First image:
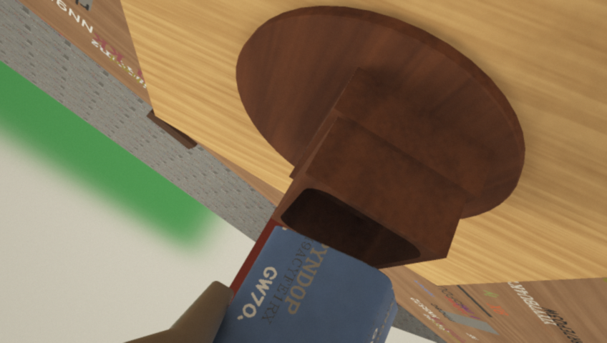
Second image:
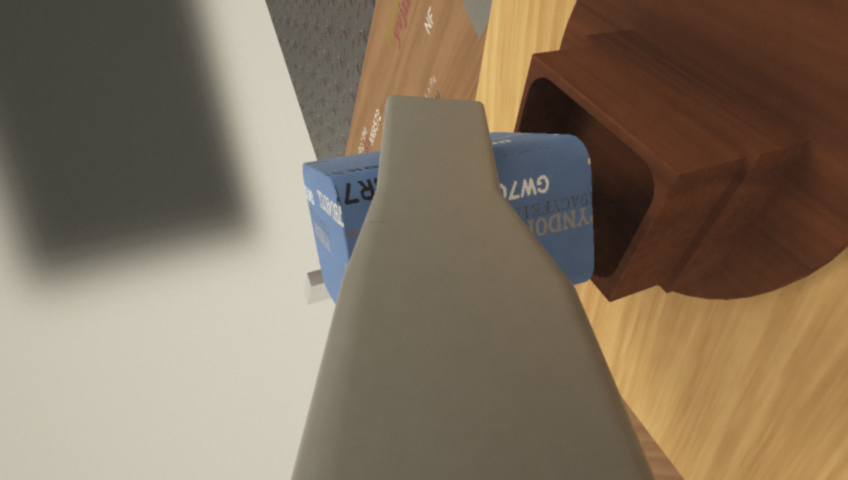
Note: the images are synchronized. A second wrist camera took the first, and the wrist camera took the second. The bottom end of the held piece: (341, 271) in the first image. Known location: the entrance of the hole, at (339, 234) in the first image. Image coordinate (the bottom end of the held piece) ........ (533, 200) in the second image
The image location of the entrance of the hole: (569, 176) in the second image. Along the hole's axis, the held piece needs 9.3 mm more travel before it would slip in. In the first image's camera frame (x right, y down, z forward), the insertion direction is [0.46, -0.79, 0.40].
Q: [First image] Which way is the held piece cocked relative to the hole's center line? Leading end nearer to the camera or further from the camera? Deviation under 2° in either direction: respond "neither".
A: nearer

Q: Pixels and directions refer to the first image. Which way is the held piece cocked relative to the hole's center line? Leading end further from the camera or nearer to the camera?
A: nearer

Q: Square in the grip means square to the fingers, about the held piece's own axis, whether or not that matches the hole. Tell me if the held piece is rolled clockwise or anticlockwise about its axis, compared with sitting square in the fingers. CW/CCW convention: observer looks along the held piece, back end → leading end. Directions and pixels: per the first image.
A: anticlockwise

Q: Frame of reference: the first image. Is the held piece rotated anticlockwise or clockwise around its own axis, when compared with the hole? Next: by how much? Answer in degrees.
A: anticlockwise, 31°

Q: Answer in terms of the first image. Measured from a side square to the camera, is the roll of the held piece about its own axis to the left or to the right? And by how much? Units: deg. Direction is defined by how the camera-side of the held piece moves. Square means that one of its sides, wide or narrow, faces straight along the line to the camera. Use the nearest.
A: left, 16°

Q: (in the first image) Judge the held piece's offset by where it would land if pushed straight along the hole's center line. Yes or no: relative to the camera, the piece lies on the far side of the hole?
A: Yes

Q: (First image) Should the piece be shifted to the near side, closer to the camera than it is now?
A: Yes
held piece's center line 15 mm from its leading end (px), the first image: (316, 321)
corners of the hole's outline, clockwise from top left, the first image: (310, 181), (431, 255), (358, 269), (277, 220)
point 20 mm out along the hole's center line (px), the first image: (308, 297)
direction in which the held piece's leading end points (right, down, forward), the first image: [0.47, -0.81, 0.35]
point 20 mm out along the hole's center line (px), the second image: (498, 193)
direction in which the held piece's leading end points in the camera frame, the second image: [0.93, -0.21, 0.31]
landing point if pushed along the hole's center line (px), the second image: (564, 192)
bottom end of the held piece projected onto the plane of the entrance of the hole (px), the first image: (354, 242)

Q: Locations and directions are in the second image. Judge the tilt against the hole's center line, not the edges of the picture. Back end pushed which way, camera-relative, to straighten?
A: Toward the camera.

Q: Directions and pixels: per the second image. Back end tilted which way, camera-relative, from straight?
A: Away from the camera.
